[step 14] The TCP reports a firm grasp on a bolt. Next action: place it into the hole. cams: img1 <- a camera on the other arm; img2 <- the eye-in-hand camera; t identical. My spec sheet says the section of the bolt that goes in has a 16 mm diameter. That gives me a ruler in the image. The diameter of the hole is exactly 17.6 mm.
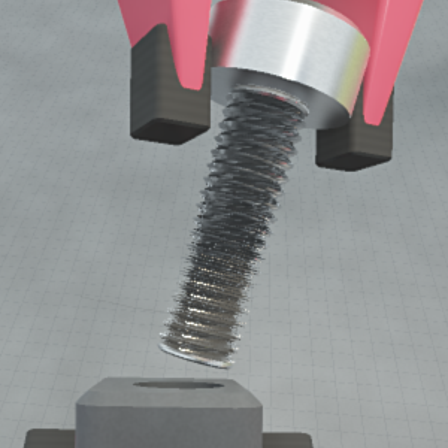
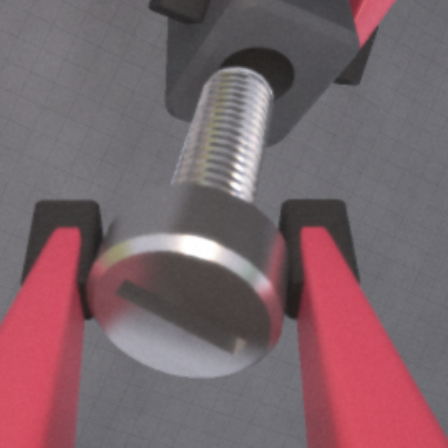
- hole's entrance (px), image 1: [178, 384]
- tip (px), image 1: [194, 358]
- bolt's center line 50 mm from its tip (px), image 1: [268, 101]
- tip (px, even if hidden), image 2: [238, 96]
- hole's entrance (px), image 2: [255, 77]
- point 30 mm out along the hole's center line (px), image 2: [265, 180]
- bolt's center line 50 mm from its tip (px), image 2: [197, 255]
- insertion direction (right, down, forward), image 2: [-0.01, -0.69, 0.72]
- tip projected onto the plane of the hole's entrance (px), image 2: [237, 80]
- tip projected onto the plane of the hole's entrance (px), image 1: [194, 383]

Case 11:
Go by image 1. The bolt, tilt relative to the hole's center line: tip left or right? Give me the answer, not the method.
left

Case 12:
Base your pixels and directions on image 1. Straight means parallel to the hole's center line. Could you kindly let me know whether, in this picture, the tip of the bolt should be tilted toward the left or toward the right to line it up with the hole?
The tip should be tilted toward the right.

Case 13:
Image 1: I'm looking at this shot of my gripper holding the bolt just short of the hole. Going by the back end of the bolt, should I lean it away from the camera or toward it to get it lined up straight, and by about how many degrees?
Away from the camera, 4.7°

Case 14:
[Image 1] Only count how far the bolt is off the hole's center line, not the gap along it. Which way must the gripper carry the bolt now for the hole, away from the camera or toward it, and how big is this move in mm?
Toward the camera, 2.7 mm.

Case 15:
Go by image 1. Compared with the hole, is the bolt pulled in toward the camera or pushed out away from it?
Pushed out
